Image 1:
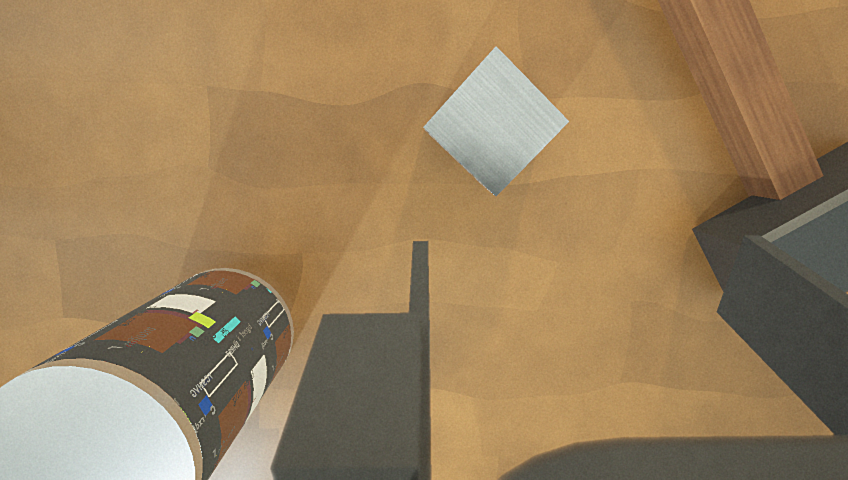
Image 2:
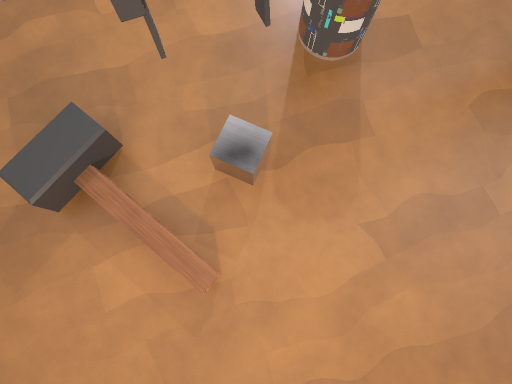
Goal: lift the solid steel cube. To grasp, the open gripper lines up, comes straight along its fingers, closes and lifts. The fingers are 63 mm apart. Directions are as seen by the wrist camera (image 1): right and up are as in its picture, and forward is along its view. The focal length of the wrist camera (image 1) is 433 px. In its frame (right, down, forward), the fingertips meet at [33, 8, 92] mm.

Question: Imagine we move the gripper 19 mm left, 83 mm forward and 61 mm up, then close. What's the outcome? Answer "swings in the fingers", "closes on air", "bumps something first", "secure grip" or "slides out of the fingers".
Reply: closes on air
